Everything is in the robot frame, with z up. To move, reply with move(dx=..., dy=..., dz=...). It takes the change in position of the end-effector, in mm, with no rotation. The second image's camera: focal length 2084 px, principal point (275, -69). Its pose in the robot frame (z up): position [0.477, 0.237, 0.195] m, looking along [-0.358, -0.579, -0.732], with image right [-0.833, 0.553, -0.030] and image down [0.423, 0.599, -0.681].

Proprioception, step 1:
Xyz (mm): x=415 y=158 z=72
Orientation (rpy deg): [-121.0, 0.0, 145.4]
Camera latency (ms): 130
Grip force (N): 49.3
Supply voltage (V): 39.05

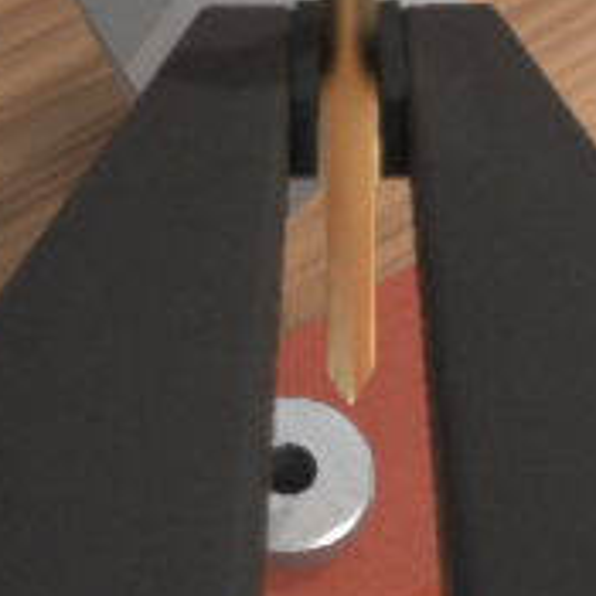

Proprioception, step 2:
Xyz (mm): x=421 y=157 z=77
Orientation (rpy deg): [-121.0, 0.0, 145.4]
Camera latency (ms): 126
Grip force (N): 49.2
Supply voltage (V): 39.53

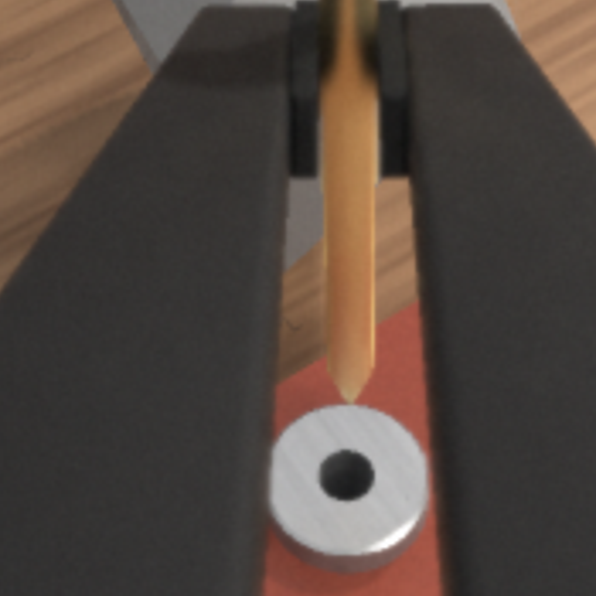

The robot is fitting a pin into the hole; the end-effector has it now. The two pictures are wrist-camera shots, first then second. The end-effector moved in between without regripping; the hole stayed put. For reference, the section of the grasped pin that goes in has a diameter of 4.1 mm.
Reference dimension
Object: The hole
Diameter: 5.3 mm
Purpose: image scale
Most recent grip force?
49.2 N
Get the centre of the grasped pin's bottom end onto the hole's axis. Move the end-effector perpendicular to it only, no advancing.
move(dx=0, dy=0, dz=0)
